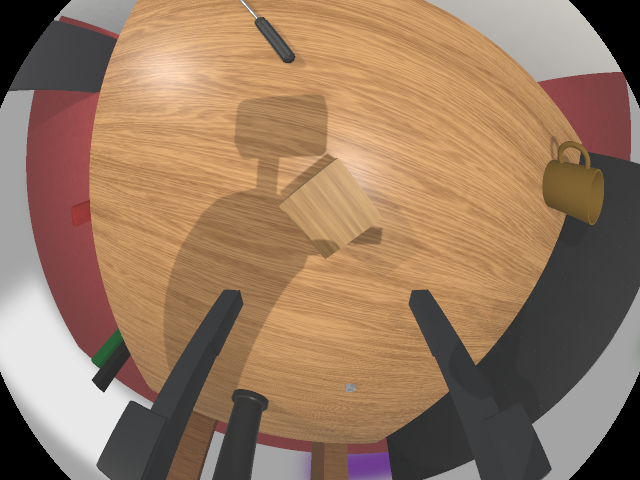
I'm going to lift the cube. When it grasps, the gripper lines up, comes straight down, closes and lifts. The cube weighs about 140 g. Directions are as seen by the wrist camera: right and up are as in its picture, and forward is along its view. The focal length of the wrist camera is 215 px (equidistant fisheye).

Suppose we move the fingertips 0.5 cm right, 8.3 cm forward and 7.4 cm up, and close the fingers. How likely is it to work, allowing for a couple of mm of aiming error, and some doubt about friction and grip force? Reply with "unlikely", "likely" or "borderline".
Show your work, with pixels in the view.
Open fingertips: (275, 201) and (380, 201)
Their height above the table: 2.5 cm
Way in: clear.
The fingers overlap it by 3.7 cm from their tips.
Width at the pads: 8.3 cm
Once gripped, the pads press on it about 15° from head-on.
Weight: about 140 g
Center of mass: (330, 203), 0.5 cm horizontally from the middle of where it's gripped
The pads can hold that.
Answer: likely
